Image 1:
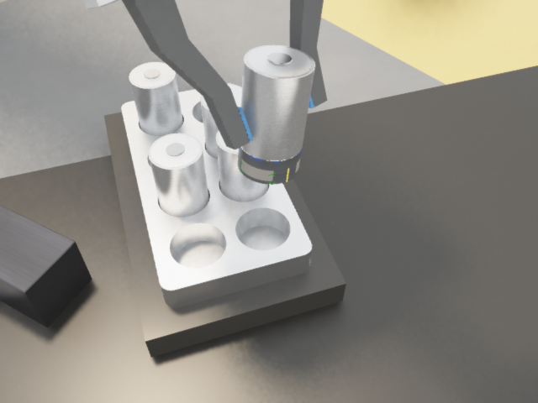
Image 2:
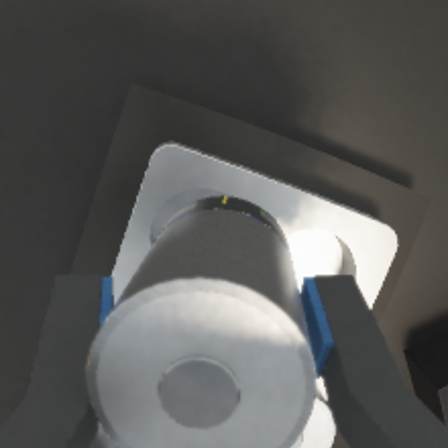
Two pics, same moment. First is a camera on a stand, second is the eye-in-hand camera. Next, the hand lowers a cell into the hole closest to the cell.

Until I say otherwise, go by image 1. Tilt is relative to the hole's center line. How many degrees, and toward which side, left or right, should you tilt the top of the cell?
5.2 degrees, left

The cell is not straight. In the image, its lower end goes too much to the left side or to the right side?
left

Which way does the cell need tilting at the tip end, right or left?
Right

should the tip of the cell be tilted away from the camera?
yes

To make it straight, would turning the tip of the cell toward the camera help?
No

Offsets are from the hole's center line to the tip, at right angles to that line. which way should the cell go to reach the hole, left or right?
left

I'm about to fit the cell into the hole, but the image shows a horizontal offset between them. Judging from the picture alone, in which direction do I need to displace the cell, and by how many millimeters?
Left, 3.2 mm.

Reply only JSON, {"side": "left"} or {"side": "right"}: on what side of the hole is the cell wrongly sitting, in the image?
{"side": "right"}

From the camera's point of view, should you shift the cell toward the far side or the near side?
The far side

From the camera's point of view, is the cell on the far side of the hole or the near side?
The near side

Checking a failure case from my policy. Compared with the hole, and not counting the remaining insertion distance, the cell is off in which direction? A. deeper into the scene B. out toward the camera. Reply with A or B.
B
